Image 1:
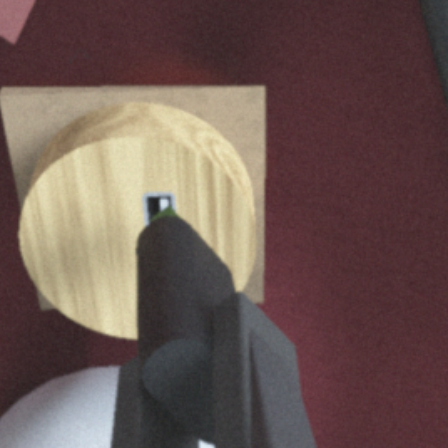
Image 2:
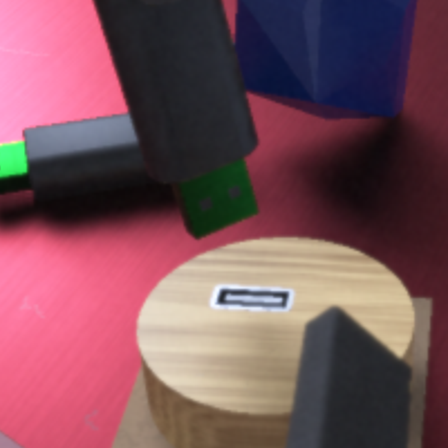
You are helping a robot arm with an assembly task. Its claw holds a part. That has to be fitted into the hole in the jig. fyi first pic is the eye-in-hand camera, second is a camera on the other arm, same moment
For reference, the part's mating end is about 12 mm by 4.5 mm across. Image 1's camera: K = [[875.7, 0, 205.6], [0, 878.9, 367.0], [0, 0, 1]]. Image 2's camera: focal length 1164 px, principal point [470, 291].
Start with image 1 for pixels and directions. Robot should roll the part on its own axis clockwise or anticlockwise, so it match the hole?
clockwise
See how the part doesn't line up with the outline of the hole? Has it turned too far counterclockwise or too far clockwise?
counterclockwise
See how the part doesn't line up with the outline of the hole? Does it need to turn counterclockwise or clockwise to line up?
clockwise
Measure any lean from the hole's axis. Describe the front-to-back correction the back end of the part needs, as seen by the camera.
Leaning away from the camera
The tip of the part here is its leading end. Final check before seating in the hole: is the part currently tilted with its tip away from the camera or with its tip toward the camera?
It is tilted with its tip 11° away from the camera.
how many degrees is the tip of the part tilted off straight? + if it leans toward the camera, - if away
-11°
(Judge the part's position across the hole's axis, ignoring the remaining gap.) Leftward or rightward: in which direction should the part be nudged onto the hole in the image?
Leftward
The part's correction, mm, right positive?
-4 mm
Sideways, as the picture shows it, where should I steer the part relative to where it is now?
Further left
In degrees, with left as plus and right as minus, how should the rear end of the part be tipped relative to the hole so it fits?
+3°
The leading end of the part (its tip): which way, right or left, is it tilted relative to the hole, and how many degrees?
Left, 3°
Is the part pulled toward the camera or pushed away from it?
pulled
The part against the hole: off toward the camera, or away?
toward the camera
